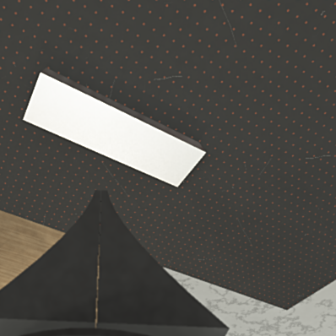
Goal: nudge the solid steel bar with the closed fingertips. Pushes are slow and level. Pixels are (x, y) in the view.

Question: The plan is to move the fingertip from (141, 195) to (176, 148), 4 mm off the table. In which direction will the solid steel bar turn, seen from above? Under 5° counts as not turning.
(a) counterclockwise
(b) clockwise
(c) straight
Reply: a
